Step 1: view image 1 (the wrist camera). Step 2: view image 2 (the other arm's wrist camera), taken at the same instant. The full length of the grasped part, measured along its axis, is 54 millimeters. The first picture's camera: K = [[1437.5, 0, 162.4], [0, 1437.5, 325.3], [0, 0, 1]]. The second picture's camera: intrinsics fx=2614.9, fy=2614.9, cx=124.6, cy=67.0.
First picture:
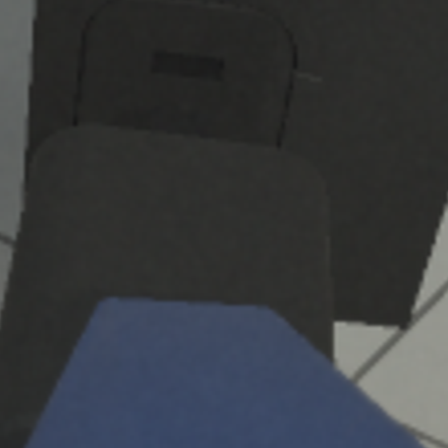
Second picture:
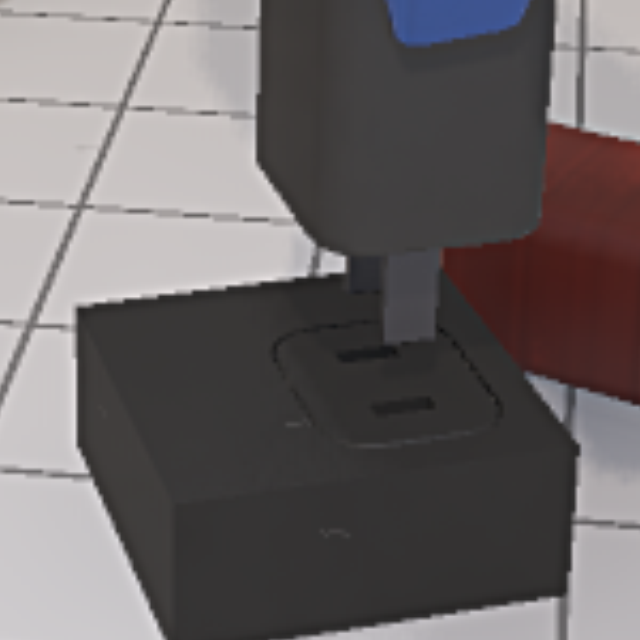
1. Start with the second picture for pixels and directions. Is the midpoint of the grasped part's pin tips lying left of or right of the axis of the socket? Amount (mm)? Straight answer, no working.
right, 0.1 mm
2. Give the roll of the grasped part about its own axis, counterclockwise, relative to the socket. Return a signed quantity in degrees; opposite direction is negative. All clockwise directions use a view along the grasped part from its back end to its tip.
0.0
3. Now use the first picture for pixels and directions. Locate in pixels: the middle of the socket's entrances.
(180, 115)
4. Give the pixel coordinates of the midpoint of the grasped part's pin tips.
(174, 163)
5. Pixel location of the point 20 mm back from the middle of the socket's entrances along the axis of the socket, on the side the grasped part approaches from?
(173, 228)
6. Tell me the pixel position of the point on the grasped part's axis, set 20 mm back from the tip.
(164, 287)
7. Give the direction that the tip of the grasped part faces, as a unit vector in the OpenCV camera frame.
[0.05, -0.67, 0.74]
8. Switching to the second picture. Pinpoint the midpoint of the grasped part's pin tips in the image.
(388, 315)
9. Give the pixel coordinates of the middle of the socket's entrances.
(384, 379)
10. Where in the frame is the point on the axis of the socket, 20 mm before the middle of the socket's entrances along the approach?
(390, 231)
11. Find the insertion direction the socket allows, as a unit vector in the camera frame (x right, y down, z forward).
[0.01, 0.92, 0.40]
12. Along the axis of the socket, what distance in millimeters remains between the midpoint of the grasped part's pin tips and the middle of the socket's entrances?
8.5 mm
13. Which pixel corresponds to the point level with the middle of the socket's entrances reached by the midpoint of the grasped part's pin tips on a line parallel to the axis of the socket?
(385, 378)
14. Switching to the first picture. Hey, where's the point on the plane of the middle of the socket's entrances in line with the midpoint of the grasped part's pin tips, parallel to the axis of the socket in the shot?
(177, 117)
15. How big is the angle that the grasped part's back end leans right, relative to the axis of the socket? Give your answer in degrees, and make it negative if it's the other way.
-0.7
